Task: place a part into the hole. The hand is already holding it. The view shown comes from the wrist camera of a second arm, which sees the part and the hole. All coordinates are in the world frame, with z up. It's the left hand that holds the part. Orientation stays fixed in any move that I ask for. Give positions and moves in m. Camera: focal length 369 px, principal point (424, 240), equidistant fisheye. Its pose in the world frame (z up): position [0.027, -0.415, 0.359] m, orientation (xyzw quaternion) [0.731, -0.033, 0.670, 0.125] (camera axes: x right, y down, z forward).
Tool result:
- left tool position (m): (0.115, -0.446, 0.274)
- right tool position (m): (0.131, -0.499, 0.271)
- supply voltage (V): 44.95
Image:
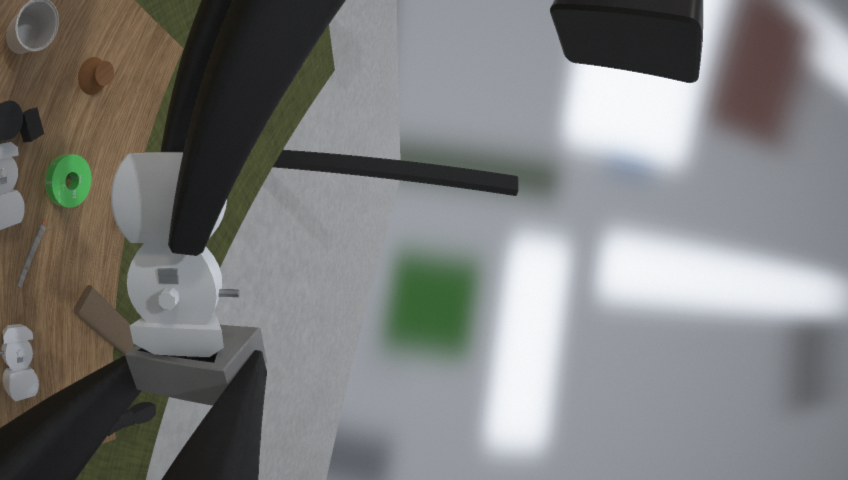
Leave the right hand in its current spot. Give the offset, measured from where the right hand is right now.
(0.000, 0.000, 0.000)

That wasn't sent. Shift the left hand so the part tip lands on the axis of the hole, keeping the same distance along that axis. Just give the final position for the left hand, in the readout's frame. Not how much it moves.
(0.119, -0.446, 0.270)
